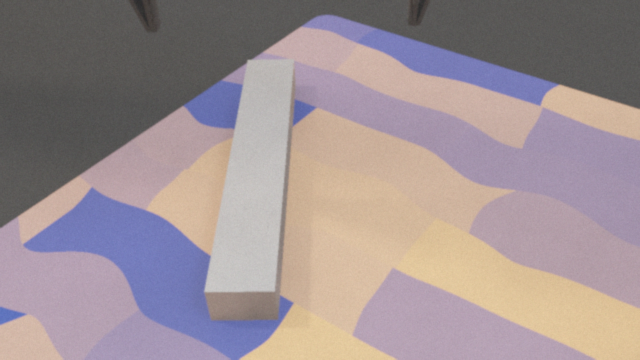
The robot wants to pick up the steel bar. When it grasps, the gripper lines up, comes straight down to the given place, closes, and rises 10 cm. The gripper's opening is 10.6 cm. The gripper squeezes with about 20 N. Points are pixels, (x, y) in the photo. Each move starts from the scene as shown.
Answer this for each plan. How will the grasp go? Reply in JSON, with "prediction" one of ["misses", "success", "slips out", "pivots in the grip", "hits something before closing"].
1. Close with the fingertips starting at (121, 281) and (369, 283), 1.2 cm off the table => {"prediction": "pivots in the grip"}
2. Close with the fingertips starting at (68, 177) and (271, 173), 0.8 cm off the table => {"prediction": "hits something before closing"}
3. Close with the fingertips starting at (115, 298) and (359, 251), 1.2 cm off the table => {"prediction": "pivots in the grip"}
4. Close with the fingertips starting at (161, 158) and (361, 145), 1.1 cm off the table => {"prediction": "success"}
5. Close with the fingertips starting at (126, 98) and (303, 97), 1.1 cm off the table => {"prediction": "pivots in the grip"}
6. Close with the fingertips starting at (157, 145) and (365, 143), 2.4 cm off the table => {"prediction": "misses"}
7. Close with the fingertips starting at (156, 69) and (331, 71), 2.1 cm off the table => {"prediction": "misses"}
